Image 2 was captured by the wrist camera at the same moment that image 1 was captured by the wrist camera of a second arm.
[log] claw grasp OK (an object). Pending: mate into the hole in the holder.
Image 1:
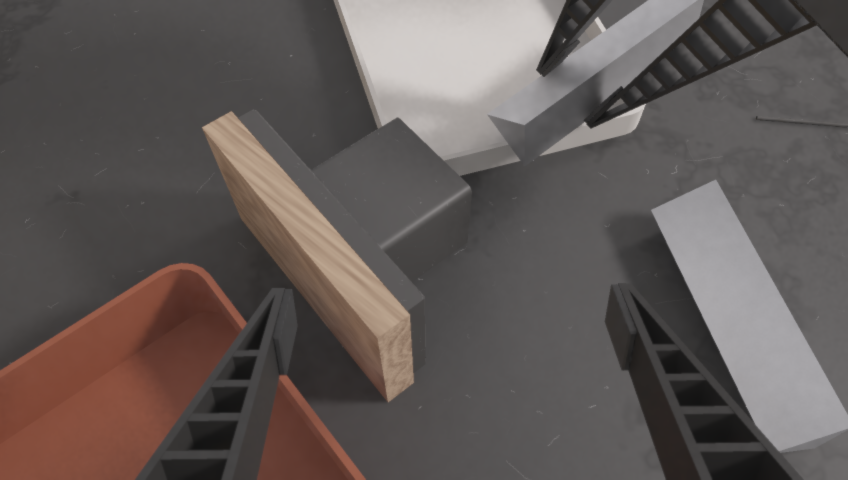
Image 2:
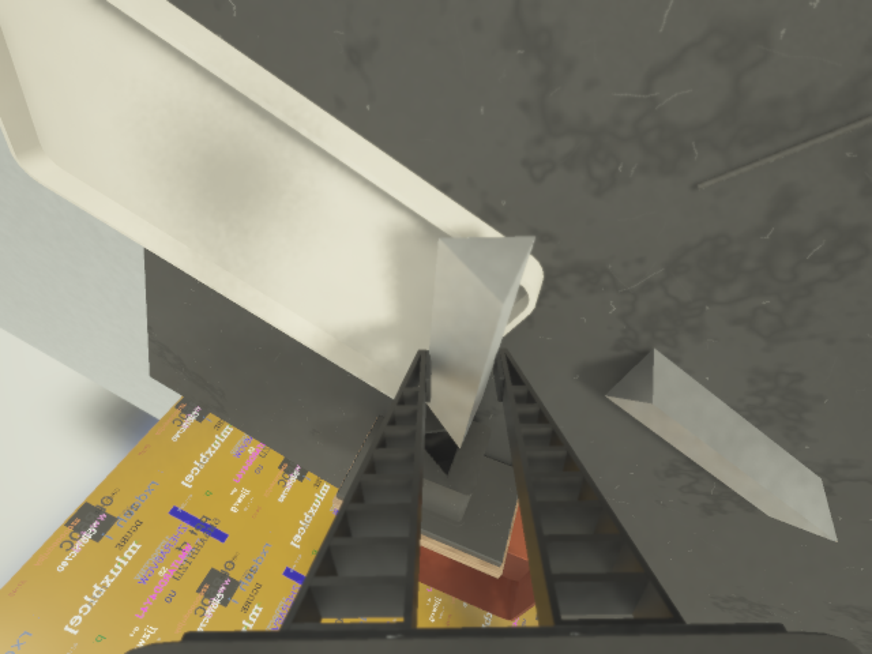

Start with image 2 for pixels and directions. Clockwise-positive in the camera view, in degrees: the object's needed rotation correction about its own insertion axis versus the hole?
-4°
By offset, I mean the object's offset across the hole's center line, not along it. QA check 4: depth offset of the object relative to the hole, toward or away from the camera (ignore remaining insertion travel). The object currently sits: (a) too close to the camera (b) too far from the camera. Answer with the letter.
a
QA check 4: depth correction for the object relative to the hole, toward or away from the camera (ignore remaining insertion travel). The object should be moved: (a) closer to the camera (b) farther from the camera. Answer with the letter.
b
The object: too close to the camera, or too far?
Too close
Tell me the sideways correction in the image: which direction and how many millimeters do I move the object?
Left, 3.6 mm
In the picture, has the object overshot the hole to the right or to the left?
It has overshot to the right.
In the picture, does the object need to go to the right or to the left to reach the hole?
It needs to go to the left.
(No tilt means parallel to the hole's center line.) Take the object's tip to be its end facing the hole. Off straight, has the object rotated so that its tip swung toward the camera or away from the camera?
Away from the camera
